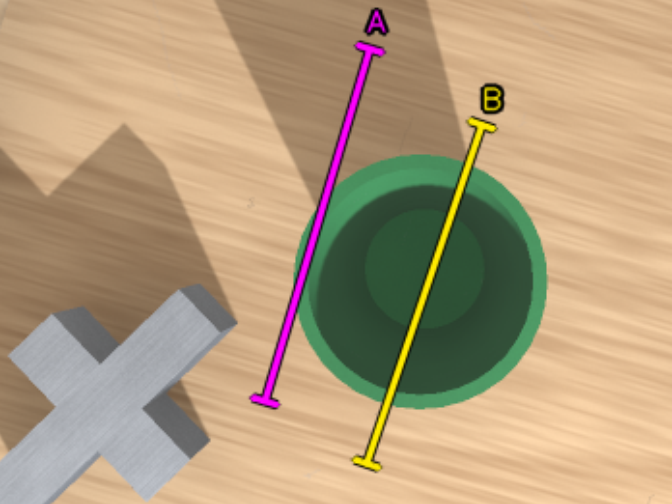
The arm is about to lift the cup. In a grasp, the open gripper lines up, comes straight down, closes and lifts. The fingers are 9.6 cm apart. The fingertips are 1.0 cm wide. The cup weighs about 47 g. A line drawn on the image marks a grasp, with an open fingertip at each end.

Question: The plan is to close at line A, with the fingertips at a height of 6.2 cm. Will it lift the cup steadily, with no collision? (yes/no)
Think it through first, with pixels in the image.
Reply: Open fingertips: [265, 401] and [369, 48]
Way in: clear.
The fingers overlap it by 2.4 cm from their tips.
They only catch its edge, so the first finger pushes it aside.
Answer: no
